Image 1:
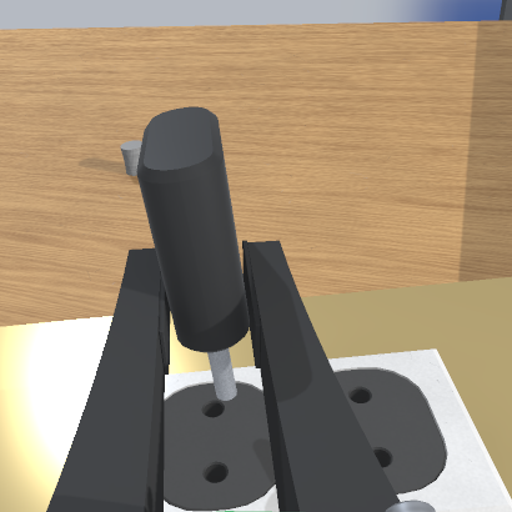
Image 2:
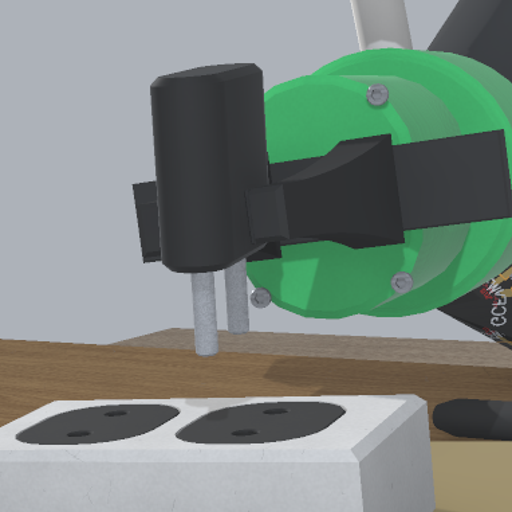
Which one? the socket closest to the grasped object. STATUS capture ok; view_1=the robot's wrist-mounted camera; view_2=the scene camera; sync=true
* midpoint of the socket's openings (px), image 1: [214, 438]
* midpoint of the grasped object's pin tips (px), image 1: [224, 366]
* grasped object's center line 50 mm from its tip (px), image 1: [182, 154]
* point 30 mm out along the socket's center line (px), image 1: [199, 341]
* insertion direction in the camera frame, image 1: [0.09, 0.81, 0.59]
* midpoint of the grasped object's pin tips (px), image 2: [223, 343]
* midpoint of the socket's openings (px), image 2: [261, 421]
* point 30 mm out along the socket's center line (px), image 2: [247, 274]
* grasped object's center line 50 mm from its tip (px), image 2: [208, 89]
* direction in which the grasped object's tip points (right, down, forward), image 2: [0.08, 0.98, 0.20]
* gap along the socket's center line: 17.2 mm
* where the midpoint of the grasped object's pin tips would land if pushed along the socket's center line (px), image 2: [231, 428]
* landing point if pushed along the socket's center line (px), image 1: [231, 418]
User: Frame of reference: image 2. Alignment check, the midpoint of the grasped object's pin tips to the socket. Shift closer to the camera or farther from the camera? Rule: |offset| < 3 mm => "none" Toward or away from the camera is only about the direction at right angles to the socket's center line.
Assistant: farther
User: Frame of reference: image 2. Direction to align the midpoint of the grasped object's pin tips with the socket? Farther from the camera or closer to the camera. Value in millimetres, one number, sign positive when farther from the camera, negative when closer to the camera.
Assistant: 3.9
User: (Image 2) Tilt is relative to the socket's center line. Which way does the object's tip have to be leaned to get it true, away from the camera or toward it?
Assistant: Toward
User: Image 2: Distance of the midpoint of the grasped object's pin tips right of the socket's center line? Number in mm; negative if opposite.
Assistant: -6.0
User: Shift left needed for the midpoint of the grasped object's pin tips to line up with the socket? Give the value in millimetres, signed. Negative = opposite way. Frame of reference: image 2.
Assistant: -6.0
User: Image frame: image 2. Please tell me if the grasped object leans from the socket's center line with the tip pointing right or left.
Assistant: left
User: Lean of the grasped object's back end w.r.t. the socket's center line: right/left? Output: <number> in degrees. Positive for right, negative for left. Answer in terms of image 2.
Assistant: 2
